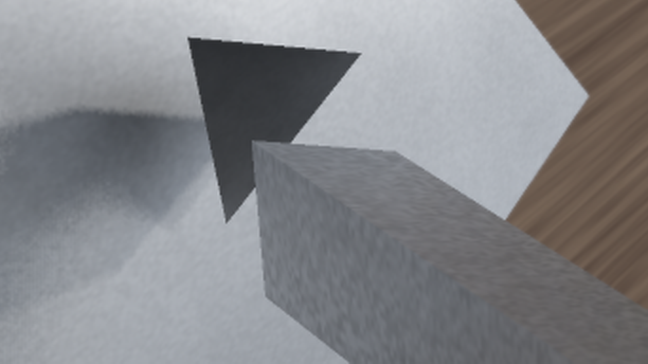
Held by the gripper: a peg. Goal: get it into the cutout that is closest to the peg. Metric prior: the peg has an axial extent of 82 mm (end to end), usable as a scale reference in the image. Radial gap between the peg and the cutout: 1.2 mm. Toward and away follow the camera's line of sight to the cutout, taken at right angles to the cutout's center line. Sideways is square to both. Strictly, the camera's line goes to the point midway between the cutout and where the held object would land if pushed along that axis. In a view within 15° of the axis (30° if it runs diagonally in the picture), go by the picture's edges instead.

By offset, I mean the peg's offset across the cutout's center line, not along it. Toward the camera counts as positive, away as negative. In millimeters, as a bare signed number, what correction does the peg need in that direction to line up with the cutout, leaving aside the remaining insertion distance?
-0.8
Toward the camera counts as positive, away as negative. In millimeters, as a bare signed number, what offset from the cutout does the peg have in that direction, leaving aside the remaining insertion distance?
0.8
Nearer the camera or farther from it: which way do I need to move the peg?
Farther from it.
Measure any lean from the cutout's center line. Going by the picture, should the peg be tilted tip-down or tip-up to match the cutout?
tip-down
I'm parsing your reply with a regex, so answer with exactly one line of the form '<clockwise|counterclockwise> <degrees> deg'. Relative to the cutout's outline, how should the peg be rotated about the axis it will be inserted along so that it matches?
counterclockwise 3 deg
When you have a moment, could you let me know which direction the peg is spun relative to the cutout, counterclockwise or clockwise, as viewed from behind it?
Clockwise
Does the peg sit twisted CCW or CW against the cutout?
It sits twisted 3° CW.
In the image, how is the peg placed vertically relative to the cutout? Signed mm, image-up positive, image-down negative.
-5.9 mm
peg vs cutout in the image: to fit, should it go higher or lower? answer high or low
high
